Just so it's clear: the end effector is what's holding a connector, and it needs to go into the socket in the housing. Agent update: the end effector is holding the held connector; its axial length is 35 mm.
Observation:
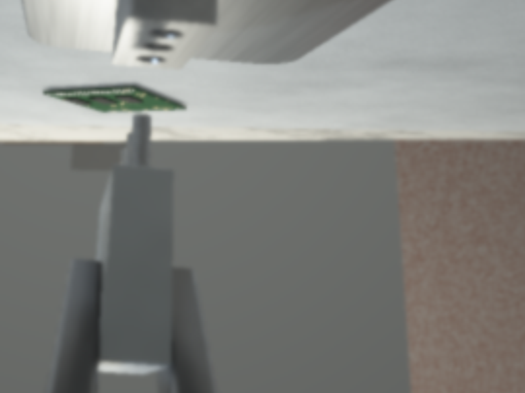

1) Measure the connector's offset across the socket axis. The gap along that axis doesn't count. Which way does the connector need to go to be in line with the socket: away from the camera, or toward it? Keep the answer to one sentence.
It needs to go toward the camera.
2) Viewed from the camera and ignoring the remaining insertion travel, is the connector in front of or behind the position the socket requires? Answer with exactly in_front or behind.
behind
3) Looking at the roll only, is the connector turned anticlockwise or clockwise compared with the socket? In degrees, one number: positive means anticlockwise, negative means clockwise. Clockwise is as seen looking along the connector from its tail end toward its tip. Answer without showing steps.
0
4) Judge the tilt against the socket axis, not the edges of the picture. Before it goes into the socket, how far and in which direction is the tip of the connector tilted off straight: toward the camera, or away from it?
15° away from the camera
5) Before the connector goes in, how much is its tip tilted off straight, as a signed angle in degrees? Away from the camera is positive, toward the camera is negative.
+15°
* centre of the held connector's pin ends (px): [135, 135]
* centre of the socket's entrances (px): [157, 47]
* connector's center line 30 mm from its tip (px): [126, 326]
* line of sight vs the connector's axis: 69°
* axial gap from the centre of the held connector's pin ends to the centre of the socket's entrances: 12 mm
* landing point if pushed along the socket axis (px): [139, 66]
